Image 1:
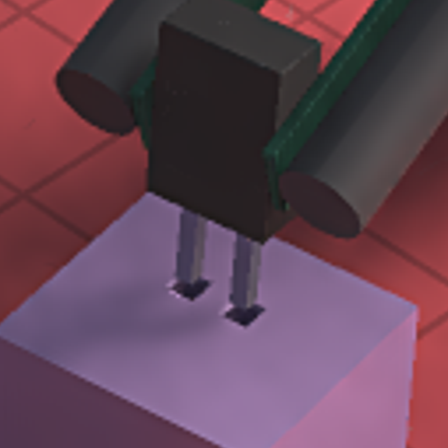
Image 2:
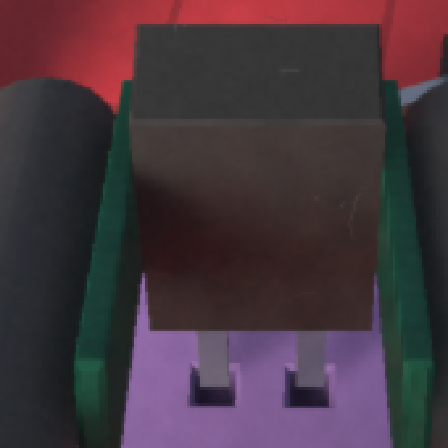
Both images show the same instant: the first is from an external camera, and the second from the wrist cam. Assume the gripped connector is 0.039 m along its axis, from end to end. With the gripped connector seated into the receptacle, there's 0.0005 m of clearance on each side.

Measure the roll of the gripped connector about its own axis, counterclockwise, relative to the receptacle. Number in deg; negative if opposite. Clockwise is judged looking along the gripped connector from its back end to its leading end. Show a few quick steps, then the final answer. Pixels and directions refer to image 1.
Across its leading end, its midline runs from x=180, y=272 to x=251, y=305
Matched to the receptacle, that would run from x=180, y=272 to x=250, y=306
So it's rolled about 1° counterclockwise
Final answer: +1

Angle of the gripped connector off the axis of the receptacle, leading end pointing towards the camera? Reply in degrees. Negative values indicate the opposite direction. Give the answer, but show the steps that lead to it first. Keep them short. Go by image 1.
If it were straight, the gripped connector would be seen about 49° from end-on
It's seen about 52° from end-on
Its back end leans 52 - 49 = 3° farther from the camera, so its leading end points closer to the camera
Final answer: +3

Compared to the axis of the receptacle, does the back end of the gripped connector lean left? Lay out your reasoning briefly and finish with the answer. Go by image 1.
Leading end at x=215, y=289
30 mm back along its center line: x=235, y=92
If it were straight, that would be at x=226, y=100
The difference has a component of 8.7 px right
At about 8.44 px/mm, that's 8.7 / 8.44 = 1.0 mm
Its back end leans asin(1.0 / 30) = 2° that way, so its leading end points left
Final answer: no

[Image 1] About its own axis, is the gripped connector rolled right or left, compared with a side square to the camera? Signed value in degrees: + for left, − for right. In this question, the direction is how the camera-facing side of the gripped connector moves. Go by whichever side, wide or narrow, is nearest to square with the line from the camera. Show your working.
Across its leading end, its midline runs from x=180, y=272 to x=251, y=305
Square to the camera, that would run from x=173, y=285 to x=257, y=293
So it's rolled about 30° left
Final answer: +30

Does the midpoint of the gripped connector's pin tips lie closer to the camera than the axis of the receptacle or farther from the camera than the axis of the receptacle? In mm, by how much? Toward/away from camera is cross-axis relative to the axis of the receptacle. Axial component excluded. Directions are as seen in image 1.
0.0 mm

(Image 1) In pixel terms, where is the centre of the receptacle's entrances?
x=215, y=298

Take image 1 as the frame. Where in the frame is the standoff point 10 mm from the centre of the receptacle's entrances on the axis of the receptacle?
x=218, y=236

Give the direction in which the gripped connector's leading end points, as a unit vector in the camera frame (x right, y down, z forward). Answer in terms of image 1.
[-0.06, 0.74, 0.67]

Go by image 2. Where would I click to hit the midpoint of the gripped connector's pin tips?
x=262, y=374

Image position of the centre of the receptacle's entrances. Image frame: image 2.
x=262, y=385

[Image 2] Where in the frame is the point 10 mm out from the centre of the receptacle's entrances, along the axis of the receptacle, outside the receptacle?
x=261, y=313

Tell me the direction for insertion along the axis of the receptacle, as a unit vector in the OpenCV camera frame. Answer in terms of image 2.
[0.00, 0.74, 0.67]

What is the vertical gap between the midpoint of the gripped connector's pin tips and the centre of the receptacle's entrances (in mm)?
1.5

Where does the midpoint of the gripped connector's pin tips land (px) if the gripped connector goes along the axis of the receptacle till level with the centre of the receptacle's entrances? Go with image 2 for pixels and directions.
x=262, y=384

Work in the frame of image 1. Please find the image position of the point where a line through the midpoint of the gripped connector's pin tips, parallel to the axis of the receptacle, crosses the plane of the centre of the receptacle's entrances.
x=215, y=298
